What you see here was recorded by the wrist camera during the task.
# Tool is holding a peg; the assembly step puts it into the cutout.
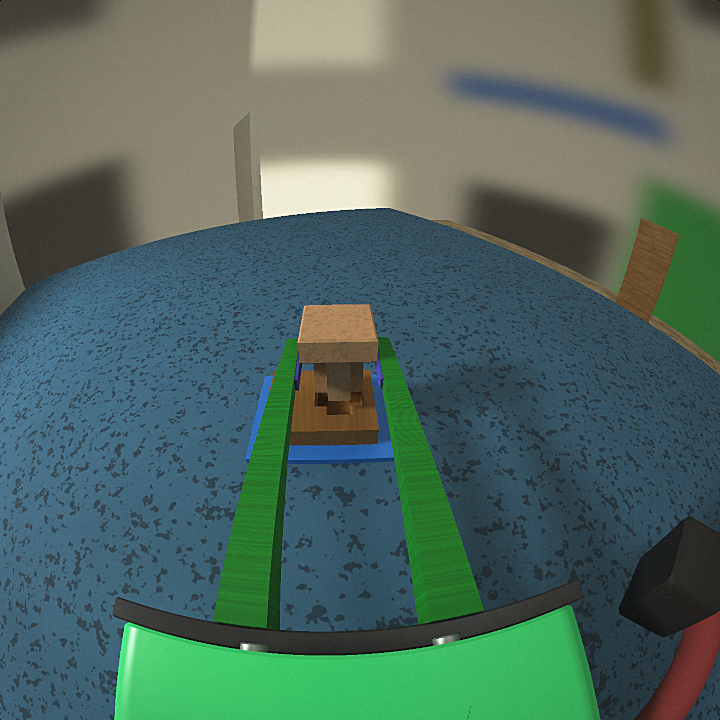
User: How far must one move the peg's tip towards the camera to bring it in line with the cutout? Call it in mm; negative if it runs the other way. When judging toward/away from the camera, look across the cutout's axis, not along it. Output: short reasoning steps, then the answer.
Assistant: Tip at (338,385), cutout at (339,397)
Gap along the axis ≈ 8.5 mm
Pushed straight in, it lands at (339,397)
Its miss has a component of 0.1 px farther from the camera
Scale that way ≈ 1.28 px/mm
Offset = 0.1 / 1.28 = 0.1 mm
Answer: 0.1
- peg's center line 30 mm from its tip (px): (337,335)
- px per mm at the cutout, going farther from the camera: 1.3
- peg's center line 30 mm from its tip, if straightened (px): (338,335)
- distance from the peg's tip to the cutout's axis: 0.1 mm
